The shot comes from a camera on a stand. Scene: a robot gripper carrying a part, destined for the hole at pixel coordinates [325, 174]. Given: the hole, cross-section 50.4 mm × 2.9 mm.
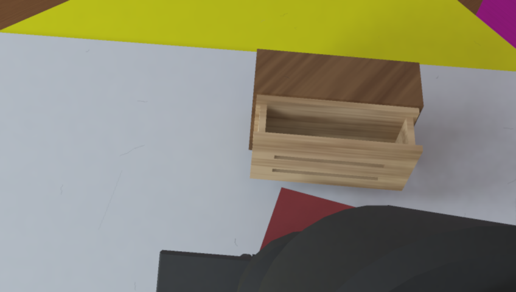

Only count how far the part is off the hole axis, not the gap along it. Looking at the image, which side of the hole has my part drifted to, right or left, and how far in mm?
Right, 4 mm
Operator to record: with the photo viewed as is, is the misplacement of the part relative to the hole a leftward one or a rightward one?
Rightward
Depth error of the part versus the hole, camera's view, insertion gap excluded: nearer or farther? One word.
nearer
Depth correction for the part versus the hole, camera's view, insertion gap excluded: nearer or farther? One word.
farther
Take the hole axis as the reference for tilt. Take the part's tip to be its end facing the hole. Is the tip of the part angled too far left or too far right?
Too far right
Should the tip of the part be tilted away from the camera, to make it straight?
No
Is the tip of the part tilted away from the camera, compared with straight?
Yes
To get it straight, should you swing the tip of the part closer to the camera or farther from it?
closer
